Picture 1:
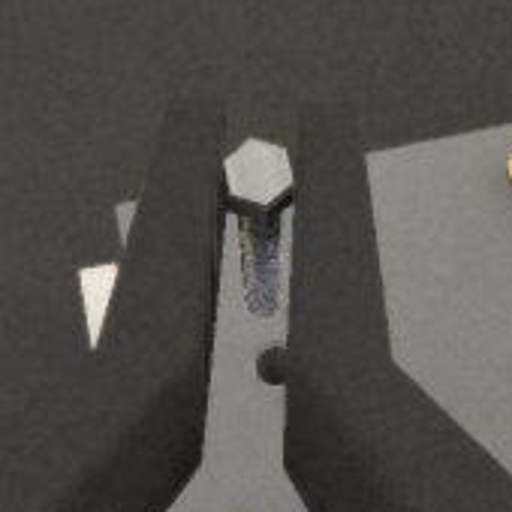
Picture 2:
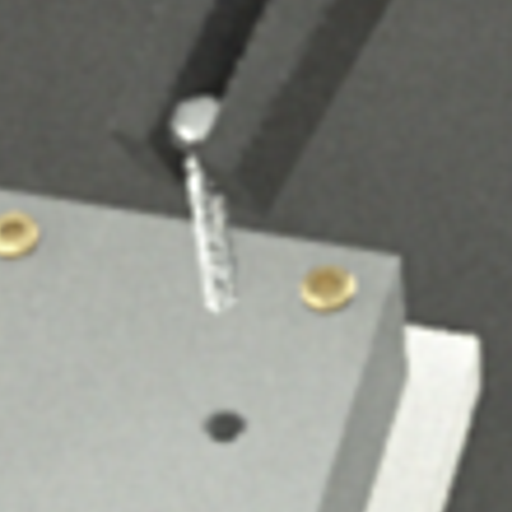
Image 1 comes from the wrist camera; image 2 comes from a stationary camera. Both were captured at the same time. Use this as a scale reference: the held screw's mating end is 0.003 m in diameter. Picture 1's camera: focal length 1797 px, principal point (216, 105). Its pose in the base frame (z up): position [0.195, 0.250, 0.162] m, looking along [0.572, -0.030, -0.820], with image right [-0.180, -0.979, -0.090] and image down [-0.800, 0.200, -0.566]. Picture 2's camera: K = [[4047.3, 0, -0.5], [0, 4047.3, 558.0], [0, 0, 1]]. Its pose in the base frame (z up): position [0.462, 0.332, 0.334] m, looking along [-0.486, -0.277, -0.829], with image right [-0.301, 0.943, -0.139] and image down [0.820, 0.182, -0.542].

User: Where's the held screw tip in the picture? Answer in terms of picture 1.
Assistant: (262, 300)

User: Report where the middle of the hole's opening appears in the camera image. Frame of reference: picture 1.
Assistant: (276, 364)

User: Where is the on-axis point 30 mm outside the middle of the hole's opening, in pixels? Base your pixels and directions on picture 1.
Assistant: (249, 171)

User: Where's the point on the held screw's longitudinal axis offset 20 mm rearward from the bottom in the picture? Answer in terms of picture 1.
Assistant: (258, 188)

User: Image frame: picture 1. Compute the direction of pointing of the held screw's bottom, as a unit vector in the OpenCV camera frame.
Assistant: [0.03, 0.46, 0.89]

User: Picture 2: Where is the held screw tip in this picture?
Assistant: (222, 299)

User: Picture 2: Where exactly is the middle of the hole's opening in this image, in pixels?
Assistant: (225, 424)

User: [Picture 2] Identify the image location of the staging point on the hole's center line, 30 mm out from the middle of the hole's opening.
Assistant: (193, 226)

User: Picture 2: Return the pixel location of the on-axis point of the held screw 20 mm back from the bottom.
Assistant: (202, 137)

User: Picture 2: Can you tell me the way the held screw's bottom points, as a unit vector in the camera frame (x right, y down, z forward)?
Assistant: [0.13, 0.65, 0.75]

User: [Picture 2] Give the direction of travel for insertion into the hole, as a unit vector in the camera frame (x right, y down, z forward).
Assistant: [0.14, 0.54, 0.83]

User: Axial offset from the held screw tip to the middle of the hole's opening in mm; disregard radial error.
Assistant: 16.1 mm

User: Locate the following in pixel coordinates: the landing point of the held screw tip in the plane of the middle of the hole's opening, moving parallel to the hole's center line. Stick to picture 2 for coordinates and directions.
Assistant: (238, 402)

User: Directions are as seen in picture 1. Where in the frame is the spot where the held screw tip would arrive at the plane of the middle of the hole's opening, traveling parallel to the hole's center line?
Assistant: (275, 393)

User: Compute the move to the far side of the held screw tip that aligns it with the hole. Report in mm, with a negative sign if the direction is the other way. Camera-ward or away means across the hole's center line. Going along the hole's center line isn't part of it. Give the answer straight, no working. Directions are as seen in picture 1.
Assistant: 2.7

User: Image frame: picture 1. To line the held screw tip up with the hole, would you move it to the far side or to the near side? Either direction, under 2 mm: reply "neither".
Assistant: Far side

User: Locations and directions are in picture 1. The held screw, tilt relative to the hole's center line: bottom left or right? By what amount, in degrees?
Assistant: Left, 2°

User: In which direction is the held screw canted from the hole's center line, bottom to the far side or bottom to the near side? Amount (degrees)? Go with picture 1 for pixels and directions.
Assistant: Far side, 7°

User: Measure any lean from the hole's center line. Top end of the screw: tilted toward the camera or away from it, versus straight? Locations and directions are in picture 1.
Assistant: Toward
